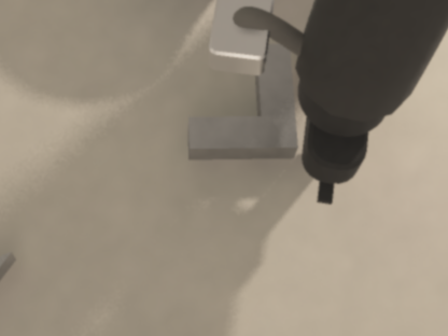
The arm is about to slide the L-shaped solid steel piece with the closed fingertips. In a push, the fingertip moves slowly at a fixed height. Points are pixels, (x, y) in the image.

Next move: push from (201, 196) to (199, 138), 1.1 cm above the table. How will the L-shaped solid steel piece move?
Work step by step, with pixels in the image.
In the image, it goes mostly up.
The center of mass is at (255, 115).
The push's line passes left of the center of mass.
Pushing up, left of the center of mass, turns it clockwise.
Answer: It slides, and turns clockwise by about 15° (seen from above).
